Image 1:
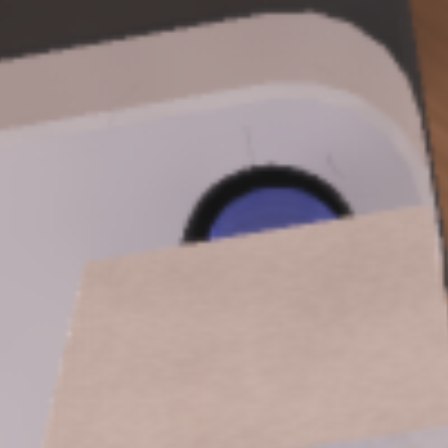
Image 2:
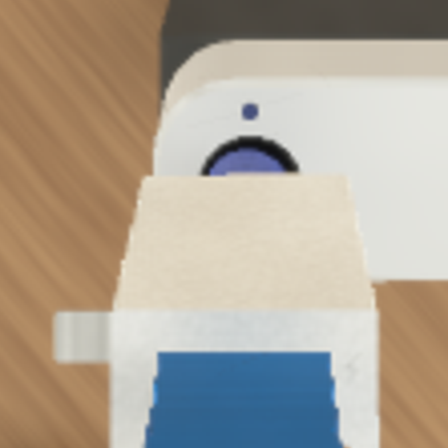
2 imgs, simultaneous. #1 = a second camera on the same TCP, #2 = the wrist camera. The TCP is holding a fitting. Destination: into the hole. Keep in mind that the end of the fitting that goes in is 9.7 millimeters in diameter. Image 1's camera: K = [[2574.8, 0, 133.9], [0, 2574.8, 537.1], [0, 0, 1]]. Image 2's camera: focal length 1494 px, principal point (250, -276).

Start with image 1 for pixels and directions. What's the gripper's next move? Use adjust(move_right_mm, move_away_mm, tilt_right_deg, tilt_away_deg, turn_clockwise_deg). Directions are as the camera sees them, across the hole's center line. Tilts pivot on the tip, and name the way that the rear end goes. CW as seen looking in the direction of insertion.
adjust(-0.4, 0.1, 0, 0, 0)
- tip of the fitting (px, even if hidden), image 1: (277, 255)
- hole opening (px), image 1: (271, 251)
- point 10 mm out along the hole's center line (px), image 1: (270, 300)
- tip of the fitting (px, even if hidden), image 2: (247, 190)
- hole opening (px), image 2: (250, 187)
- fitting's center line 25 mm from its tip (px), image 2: (246, 271)
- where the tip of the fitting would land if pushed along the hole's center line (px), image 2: (247, 187)
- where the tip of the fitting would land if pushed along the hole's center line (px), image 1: (277, 250)
